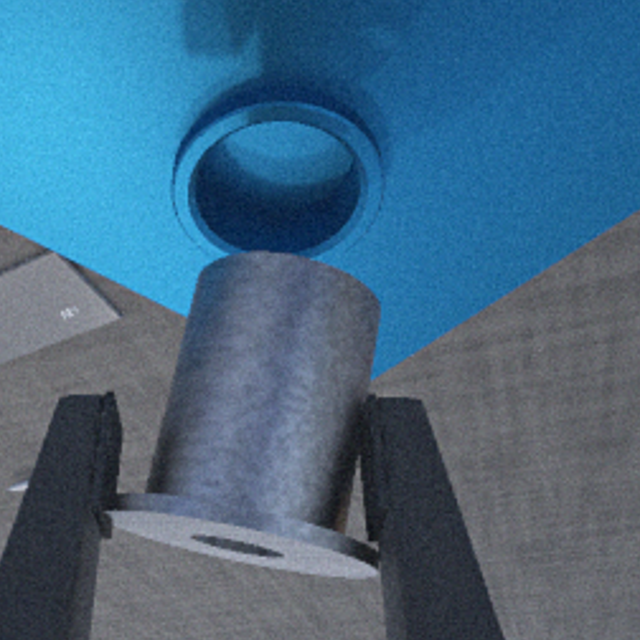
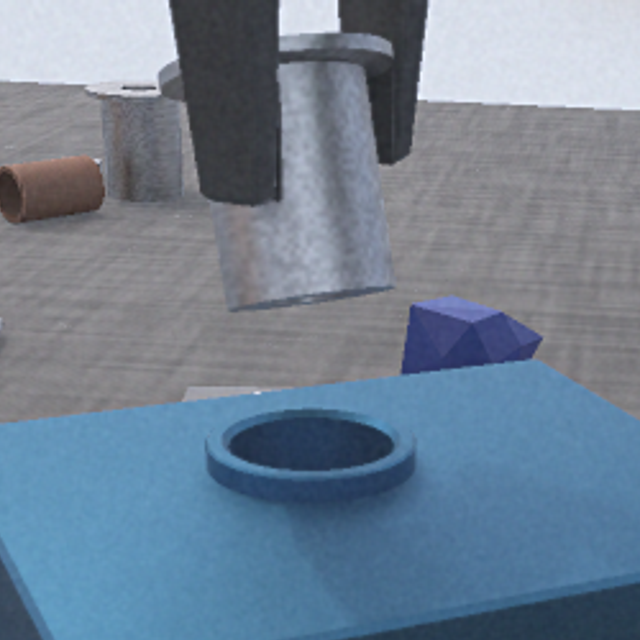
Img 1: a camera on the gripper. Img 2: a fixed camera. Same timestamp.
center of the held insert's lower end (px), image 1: (287, 301)
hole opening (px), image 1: (277, 199)
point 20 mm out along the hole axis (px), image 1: (280, 294)
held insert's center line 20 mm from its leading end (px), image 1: (258, 441)
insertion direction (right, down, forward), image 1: [0.01, -0.82, 0.57]
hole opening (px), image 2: (311, 438)
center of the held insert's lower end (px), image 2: (311, 299)
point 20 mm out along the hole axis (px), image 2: (309, 311)
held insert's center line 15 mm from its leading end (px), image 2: (295, 195)
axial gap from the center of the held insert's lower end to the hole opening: 22.2 mm
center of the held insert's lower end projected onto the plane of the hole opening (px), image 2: (314, 441)
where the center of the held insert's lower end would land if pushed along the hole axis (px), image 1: (283, 194)

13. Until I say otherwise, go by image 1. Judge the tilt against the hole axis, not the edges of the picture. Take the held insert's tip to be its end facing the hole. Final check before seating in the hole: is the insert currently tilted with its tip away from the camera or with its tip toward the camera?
It is tilted with its tip 16° toward the camera.

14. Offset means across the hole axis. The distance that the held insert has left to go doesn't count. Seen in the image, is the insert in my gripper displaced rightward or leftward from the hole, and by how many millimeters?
Rightward, 0.9 mm

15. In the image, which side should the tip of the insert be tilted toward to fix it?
Left

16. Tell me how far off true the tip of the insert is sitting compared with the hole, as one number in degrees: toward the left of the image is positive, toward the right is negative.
-12°

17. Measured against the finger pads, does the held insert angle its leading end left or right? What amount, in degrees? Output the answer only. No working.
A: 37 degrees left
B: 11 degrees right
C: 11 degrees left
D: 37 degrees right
B
